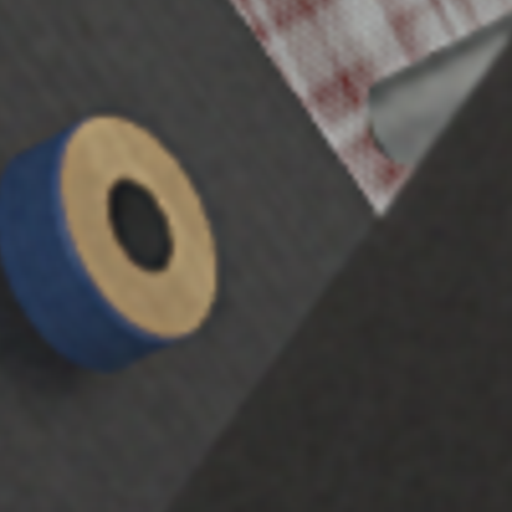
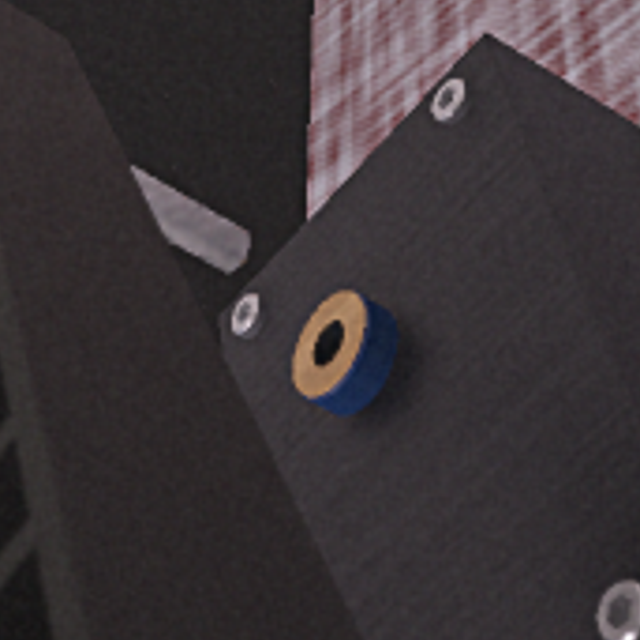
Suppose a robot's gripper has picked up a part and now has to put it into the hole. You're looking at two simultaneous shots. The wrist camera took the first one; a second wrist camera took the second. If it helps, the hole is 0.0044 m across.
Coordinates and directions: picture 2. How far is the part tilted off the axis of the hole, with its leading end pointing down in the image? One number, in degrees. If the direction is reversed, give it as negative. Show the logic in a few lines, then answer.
Leading end at [241, 254]
10 mm back along its center line: [147, 201]
If it were straight, that would be at [147, 201]
The difference has a component of 0.0 px down in the image
At about 11.8 px/mm, that's 0.0 / 11.8 = 0.0 mm
Its rear end leans asin(0.0 / 10) = 0° that way
Answer: 0

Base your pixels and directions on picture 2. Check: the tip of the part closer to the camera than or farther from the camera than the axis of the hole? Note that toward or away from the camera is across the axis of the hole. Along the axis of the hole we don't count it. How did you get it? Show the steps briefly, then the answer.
Picture 2: leading end at [241, 254], hole at [328, 343]
Picture 1: leading end at [385, 129], hole at [139, 225]
Let g be the gap along the axis, d the offset away from picture 2's camera, and s the offset downward in picture 2
s ≈ -3.0 mm
In picture 2 it looks 9.8 mm out along the axis: 0.87 g + 0.49 d + 0.01 s = 9.8
In picture 1 it looks 1.1 mm across the axis (down is positive): -0.75 d - 0.66 s = 1.1
Solving: g = 10.6 mm, d = 1.2 mm
Answer: Farther
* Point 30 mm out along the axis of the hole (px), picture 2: [44, 185]
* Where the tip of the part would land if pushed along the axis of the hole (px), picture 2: [338, 309]
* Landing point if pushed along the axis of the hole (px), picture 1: [186, 231]

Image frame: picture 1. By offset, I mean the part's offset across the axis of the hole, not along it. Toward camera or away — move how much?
3.0 mm toward the camera.

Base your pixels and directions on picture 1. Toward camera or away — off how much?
3.0 mm away from the camera.

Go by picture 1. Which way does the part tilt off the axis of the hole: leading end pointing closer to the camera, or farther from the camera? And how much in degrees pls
0°

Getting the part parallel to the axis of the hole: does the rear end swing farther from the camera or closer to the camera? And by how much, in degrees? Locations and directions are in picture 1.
0°
